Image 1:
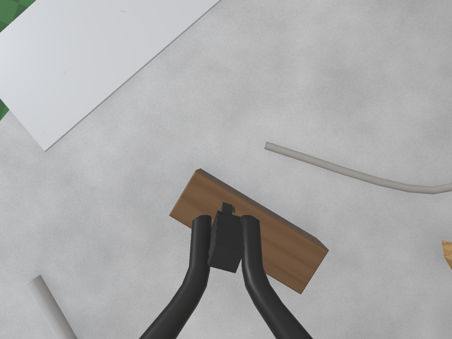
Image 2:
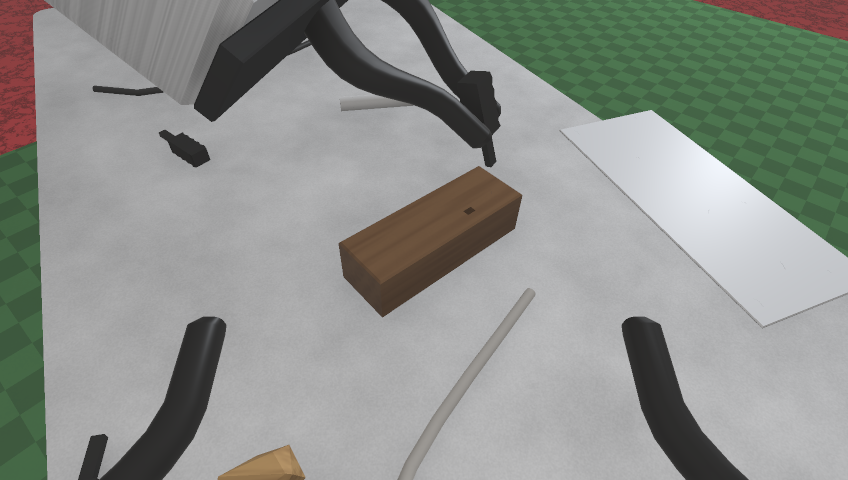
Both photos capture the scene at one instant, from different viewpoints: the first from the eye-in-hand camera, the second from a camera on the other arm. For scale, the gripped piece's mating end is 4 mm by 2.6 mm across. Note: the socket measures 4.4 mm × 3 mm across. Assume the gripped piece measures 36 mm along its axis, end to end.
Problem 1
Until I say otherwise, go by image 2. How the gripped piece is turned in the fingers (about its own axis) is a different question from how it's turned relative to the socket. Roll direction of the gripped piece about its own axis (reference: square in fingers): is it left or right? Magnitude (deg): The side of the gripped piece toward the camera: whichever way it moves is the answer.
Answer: Can't tell exactly from this view: probably between 43° left and 13° left. I'd look again from closer, or from another side.

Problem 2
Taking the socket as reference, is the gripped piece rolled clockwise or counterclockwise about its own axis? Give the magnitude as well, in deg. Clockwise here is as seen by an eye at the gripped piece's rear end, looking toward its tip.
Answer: Unclear from this view: somewhere between 3° counterclockwise and 32° counterclockwise. I'd look again from closer, or from another side.

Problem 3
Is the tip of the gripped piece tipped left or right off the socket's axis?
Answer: Right

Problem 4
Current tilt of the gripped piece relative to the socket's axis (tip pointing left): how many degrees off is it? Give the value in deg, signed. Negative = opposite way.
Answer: -17

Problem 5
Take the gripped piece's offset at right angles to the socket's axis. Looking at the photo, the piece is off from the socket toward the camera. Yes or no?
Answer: No

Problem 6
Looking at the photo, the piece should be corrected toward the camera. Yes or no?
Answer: Yes
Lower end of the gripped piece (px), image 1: (226, 205)
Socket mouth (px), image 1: (232, 208)
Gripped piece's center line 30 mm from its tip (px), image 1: (225, 248)
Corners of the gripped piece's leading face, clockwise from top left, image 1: (222, 201), (232, 204), (230, 209), (220, 207)
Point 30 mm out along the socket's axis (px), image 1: (232, 222)
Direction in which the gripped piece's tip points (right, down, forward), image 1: [0.01, -0.33, 0.94]
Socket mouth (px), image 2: (469, 210)
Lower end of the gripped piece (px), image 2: (491, 164)
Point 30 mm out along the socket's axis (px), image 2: (476, 151)
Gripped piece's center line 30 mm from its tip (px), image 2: (476, 92)
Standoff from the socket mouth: 24 mm
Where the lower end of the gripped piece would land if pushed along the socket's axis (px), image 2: (483, 209)
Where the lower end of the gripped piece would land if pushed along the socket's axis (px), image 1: (227, 197)
